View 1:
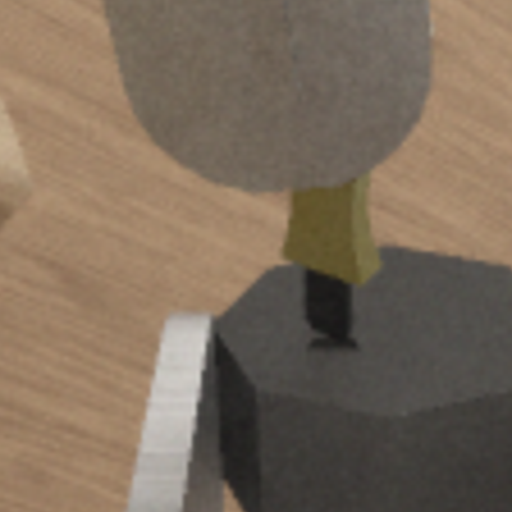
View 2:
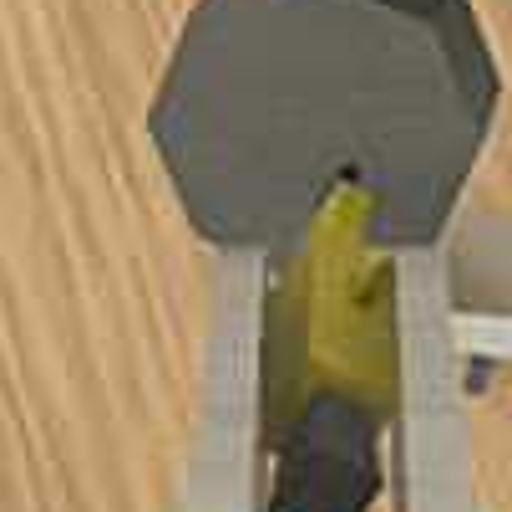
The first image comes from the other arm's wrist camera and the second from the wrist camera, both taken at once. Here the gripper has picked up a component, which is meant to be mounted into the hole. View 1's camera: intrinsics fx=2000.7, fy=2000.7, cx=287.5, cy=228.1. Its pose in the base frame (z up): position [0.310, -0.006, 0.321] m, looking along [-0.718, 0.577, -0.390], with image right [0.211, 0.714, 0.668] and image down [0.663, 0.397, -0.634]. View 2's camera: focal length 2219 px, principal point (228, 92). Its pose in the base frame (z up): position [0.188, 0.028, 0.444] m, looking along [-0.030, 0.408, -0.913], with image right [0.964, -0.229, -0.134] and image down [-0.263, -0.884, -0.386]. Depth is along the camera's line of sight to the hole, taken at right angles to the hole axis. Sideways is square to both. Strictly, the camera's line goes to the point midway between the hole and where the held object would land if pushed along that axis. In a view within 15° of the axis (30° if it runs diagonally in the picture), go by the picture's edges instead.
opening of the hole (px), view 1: (333, 343)
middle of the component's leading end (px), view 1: (332, 333)
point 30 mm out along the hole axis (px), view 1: (326, 26)
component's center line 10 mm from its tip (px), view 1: (330, 244)
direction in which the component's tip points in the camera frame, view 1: [0.04, 0.81, 0.59]
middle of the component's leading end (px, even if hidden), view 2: (334, 188)
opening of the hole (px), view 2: (348, 187)
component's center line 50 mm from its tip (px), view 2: (325, 463)
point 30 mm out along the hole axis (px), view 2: (282, 332)
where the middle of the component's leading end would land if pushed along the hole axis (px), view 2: (334, 186)
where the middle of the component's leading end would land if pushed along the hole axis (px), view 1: (332, 336)
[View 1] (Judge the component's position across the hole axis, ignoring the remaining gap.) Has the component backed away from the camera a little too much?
Yes
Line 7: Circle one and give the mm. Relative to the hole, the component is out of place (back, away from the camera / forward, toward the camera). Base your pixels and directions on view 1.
Back, away from the camera, 1 mm
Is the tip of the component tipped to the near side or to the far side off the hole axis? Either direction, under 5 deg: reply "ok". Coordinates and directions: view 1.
far side
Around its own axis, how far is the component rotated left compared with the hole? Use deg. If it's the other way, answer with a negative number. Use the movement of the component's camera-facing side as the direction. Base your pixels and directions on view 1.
30
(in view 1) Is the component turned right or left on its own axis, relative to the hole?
left
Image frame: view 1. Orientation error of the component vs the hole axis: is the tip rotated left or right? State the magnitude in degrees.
0 deg
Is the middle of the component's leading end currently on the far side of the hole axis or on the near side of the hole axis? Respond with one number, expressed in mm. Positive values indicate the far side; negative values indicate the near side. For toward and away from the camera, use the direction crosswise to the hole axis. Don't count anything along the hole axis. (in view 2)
1
